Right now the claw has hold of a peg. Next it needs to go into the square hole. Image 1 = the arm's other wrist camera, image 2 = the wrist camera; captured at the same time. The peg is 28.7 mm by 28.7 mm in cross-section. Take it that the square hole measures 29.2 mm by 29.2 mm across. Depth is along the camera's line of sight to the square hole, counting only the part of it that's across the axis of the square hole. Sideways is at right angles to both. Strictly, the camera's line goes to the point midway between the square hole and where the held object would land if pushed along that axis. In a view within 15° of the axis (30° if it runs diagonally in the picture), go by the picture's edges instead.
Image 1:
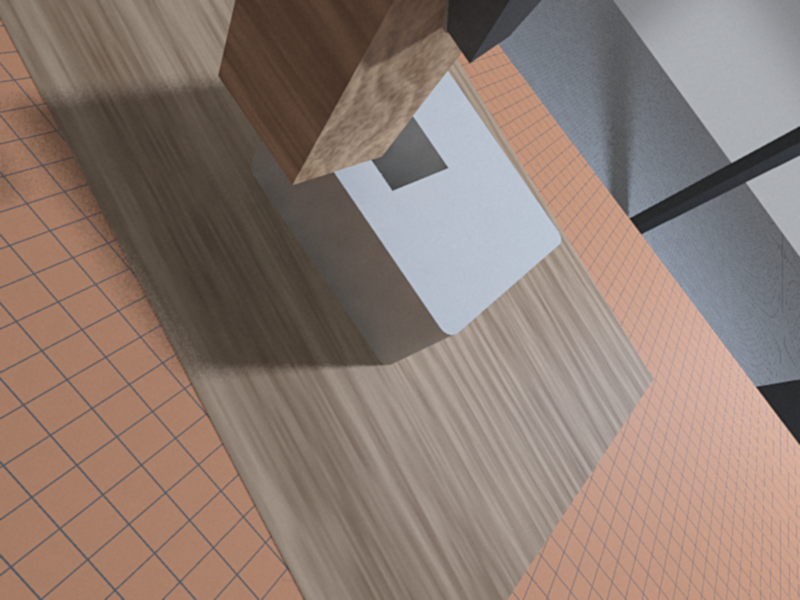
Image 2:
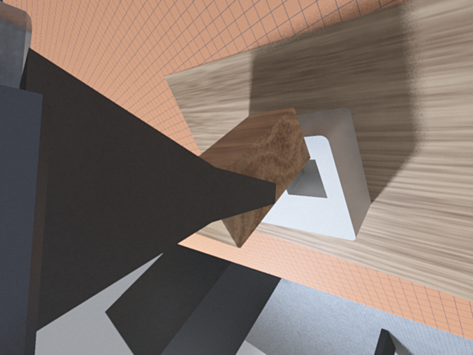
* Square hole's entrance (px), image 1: [396, 140]
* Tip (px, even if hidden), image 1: [306, 121]
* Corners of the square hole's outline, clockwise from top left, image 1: [336, 109], [400, 97], [448, 168], [392, 191]
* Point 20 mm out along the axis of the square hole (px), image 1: [433, 93]
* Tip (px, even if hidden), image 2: [279, 135]
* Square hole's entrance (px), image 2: [300, 178]
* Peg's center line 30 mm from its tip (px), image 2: [247, 167]
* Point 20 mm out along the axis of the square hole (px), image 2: [285, 198]
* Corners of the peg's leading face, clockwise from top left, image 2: [250, 116], [293, 107], [309, 156], [268, 157]
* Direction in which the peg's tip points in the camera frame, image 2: [0.59, -0.59, 0.55]
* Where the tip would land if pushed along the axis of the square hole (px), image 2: [289, 125]
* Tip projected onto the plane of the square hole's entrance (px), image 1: [291, 151]
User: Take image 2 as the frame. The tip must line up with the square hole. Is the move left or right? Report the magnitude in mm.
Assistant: Right, 25.6 mm
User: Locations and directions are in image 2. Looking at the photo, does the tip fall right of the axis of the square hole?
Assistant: No
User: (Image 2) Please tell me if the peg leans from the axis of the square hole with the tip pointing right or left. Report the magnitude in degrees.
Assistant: 0 deg
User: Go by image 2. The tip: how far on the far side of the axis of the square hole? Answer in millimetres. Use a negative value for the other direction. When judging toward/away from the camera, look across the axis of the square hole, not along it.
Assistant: -27.7
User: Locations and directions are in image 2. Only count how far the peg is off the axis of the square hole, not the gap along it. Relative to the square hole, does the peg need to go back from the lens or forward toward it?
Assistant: Back from the lens, 27.7 mm.
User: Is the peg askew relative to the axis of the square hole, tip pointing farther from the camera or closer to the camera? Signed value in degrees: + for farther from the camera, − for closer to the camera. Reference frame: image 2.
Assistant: 0
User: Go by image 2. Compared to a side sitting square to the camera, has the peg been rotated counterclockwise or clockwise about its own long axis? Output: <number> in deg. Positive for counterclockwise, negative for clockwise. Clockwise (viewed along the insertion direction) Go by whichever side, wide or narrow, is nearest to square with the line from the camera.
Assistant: -31
